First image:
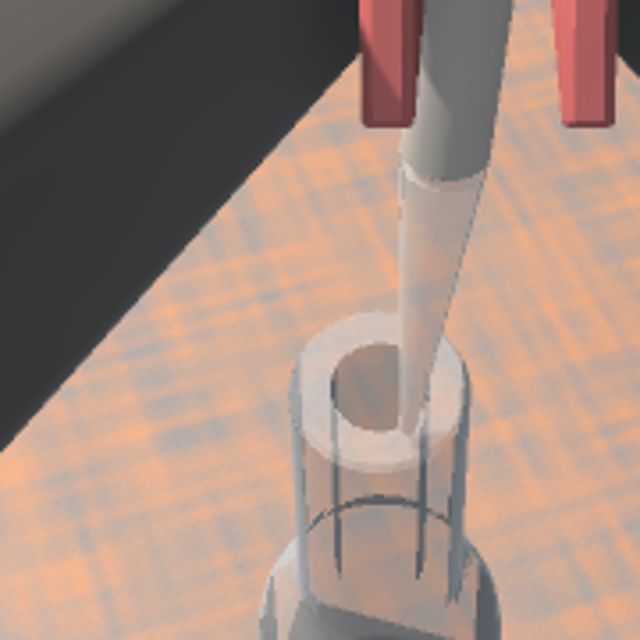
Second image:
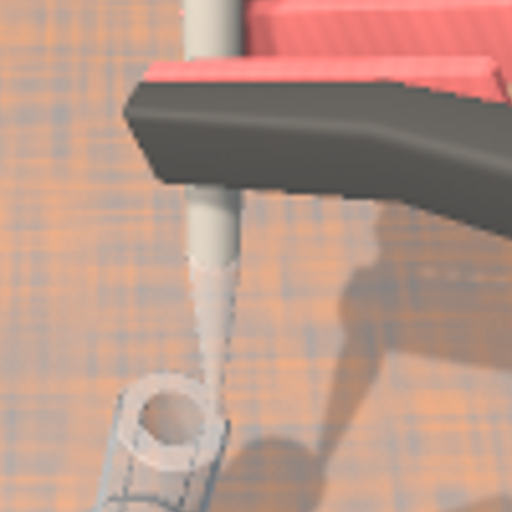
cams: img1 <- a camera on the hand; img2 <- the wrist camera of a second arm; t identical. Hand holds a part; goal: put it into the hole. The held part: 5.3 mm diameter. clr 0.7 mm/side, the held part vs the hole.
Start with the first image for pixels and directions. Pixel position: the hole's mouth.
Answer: (379, 386)

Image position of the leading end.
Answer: (407, 429)

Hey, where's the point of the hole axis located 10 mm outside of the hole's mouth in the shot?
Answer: (379, 303)

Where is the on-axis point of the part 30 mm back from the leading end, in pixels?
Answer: (454, 80)

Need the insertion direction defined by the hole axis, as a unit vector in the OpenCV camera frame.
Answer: [-0.03, 0.71, 0.70]

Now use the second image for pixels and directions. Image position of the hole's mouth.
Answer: (172, 418)

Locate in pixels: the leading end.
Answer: (215, 412)

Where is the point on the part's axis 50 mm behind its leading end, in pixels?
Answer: (212, 50)

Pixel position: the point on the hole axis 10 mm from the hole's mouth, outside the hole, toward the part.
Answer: (185, 366)

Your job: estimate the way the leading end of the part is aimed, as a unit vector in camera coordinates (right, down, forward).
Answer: [0.08, 0.77, 0.63]

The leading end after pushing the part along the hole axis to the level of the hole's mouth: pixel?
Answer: (213, 419)

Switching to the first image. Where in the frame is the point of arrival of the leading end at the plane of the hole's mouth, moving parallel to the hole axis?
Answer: (406, 439)

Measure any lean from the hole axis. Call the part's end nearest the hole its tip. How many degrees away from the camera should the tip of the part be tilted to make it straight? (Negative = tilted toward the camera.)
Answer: 11°

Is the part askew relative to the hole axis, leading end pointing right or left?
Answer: Left

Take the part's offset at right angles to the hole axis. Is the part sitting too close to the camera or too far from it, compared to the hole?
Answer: Too close

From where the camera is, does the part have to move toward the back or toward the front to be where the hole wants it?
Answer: back

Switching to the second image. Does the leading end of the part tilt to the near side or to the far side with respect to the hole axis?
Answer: Near side
